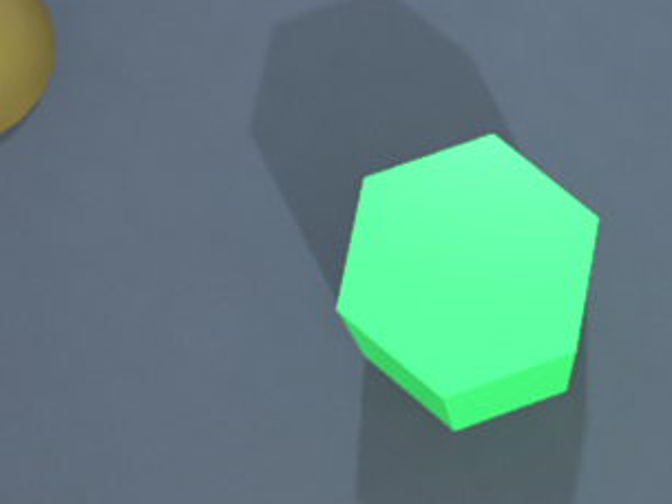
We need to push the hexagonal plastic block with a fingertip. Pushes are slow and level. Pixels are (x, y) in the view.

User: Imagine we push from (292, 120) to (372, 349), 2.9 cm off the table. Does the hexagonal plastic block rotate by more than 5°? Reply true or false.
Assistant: true

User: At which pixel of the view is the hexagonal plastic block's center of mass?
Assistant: (472, 292)

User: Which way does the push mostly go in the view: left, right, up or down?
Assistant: down
